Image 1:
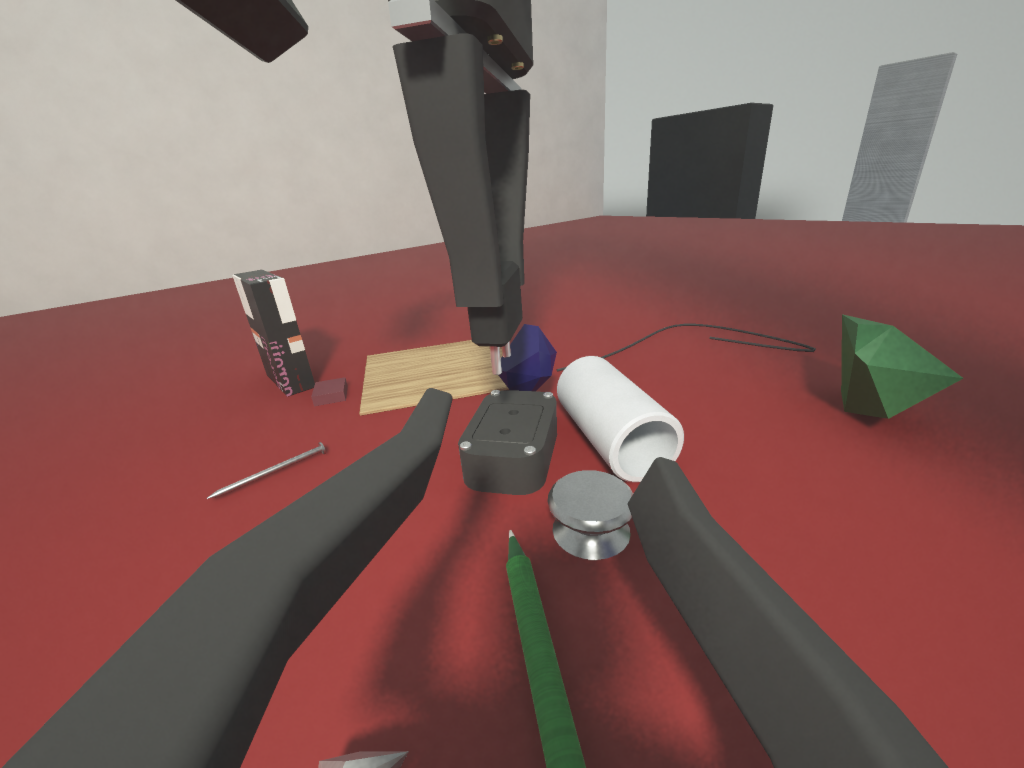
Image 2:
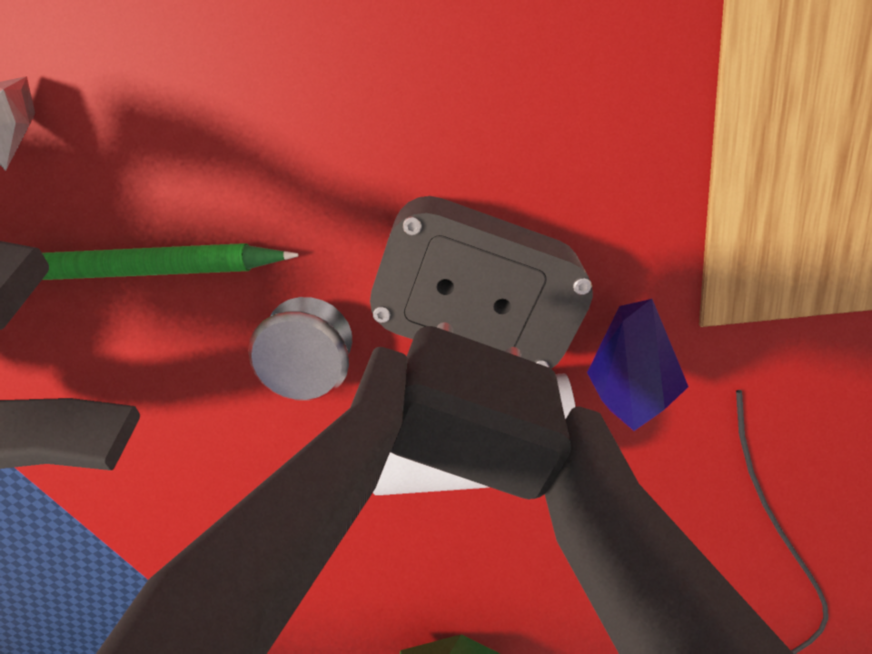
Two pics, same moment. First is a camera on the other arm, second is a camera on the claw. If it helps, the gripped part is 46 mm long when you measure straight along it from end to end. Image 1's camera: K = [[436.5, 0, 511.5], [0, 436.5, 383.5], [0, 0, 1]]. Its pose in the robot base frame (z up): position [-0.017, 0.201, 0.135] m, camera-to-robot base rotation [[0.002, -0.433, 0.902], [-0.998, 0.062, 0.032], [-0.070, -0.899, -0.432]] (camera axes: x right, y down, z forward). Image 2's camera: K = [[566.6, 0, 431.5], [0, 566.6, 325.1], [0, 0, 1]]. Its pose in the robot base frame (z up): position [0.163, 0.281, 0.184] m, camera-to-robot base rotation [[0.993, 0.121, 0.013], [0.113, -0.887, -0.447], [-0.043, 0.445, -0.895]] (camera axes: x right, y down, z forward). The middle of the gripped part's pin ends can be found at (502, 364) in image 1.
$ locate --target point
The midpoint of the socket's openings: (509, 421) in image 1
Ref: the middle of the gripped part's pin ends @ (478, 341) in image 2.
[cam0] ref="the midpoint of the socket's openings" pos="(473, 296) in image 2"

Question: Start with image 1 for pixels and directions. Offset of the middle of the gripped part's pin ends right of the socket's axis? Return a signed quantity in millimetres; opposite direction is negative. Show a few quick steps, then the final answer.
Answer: Tip at (502, 364), socket at (509, 421)
Gap along the axis ≈ 31.9 mm
Pushed straight in, it lands at (507, 421)
Its miss has a component of 2.4 px left
Scale that way ≈ 1.94 px/mm
Offset = 2.4 / 1.94 = 1.2 mm
So: -1.2
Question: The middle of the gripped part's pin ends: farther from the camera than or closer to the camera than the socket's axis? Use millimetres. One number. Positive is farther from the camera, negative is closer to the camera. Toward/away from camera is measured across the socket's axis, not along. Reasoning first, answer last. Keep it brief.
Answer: Image 1: tip at (502, 364), socket at (509, 421)
Image 2: tip at (478, 341), socket at (473, 296)
Let g be the gap along the axis, d the offset away from image 1's camera, and s the offset to the right in image 1
s ≈ -1.2 mm
In image 1 it looks 27.7 mm out along the axis: 0.86 g + 0.51 d = 27.7
In image 2 it looks 0.6 mm across the axis (right is positive): 0.99 d - 0.15 s = 0.6
Solving: g = 32.0 mm, d = 0.4 mm
So: 0.4
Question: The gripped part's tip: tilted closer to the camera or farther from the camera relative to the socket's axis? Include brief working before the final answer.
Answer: If it were straight, the gripped part would be seen about 67° from end-on
It's seen about 64° from end-on
Its rear end leans 67 - 64 = 3° closer to the camera, so its tip points farther from the camera
So: Farther
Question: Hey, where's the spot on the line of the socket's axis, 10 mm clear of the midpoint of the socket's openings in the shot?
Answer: (508, 404)
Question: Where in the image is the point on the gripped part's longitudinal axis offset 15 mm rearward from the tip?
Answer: (499, 335)
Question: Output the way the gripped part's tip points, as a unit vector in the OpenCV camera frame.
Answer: [0.08, 0.88, 0.47]
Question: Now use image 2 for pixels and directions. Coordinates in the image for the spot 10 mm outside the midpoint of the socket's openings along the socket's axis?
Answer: (474, 310)
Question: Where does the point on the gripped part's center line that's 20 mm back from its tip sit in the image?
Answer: (477, 381)
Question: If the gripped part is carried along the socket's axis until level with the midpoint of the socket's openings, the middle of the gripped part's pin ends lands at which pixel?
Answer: (475, 293)
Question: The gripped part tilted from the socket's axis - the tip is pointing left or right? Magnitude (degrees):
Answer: 3 degrees right
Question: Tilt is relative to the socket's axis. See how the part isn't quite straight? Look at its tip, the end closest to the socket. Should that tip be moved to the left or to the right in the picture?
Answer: Left
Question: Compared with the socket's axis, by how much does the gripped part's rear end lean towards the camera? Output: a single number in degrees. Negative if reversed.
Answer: 1
